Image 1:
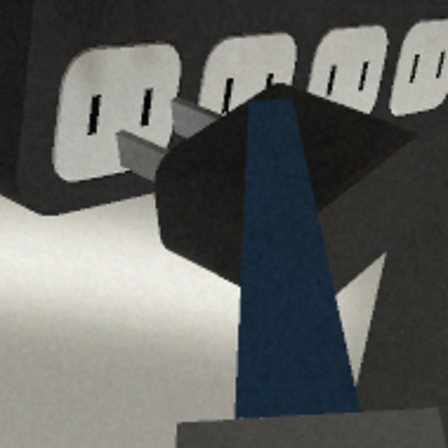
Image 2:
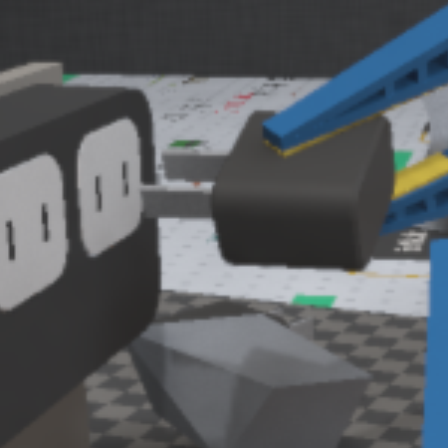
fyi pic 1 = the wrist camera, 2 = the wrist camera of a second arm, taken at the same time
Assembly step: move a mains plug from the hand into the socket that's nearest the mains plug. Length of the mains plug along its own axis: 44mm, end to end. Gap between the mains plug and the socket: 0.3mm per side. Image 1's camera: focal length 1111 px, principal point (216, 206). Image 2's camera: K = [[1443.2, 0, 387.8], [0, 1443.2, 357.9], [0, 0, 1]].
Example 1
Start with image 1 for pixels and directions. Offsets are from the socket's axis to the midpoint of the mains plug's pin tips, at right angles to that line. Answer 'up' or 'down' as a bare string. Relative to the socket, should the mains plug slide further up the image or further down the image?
up

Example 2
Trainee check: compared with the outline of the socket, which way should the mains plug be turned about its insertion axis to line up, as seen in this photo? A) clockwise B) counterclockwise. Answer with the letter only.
A

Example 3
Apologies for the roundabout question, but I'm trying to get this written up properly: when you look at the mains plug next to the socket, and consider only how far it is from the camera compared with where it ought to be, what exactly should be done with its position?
Move it farther from the camera

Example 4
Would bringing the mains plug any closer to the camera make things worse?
Yes

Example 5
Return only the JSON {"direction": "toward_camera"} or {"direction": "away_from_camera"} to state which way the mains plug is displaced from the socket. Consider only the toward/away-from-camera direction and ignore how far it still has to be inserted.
{"direction": "toward_camera"}
